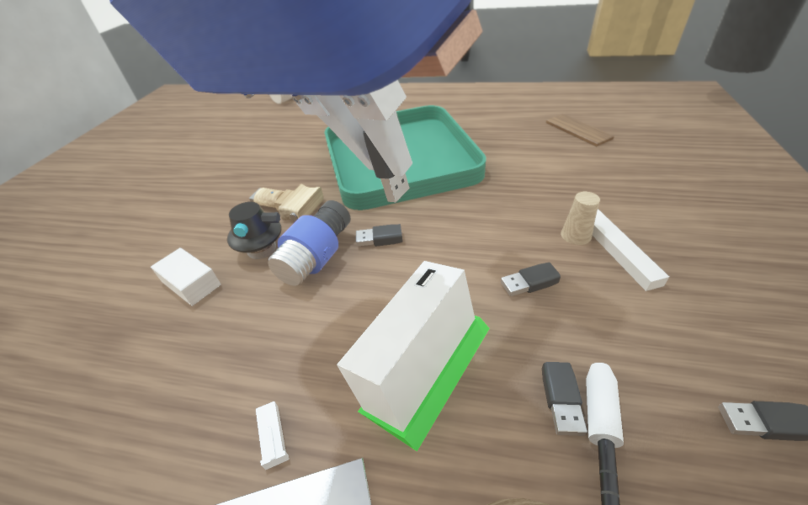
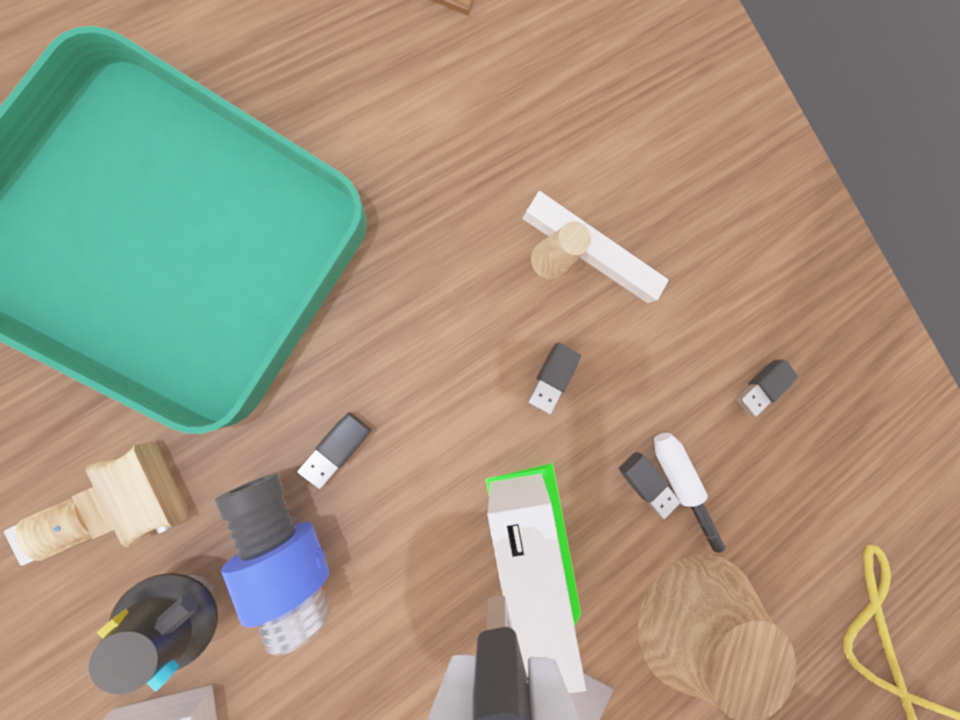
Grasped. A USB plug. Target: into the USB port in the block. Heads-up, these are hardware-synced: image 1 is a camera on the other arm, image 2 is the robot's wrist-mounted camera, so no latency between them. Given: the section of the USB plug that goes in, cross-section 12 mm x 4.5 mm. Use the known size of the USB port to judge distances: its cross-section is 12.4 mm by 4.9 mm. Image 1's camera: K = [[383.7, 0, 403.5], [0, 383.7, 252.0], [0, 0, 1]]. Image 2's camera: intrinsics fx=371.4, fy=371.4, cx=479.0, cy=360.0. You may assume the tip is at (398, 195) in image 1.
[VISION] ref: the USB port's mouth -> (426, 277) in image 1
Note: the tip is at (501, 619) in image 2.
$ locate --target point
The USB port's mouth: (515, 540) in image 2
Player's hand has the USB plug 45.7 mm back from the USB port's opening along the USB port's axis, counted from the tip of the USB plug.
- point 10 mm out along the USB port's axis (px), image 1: (421, 262)
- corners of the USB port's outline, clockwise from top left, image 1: (428, 268), (436, 270), (423, 286), (415, 284)
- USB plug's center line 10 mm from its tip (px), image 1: (392, 175)
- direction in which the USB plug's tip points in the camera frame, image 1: [0.25, 0.77, 0.58]
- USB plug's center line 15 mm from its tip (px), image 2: (502, 668)
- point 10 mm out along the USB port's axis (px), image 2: (516, 554)
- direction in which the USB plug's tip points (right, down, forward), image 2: [0.06, -0.01, 1.00]
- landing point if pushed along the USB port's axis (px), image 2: (502, 533)
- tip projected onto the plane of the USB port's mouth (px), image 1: (422, 271)
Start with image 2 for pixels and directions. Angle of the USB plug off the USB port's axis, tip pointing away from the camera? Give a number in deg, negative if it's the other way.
0
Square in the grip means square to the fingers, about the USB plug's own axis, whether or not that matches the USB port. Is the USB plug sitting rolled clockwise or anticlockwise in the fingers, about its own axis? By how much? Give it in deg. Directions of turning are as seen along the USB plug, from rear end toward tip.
13° anticlockwise
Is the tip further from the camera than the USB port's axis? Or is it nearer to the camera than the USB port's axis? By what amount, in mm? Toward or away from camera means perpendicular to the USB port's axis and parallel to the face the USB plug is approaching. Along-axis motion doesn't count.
2 mm nearer
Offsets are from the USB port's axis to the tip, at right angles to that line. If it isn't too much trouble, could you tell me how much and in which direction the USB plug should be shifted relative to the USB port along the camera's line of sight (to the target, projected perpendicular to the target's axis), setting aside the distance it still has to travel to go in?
2 mm away from the camera
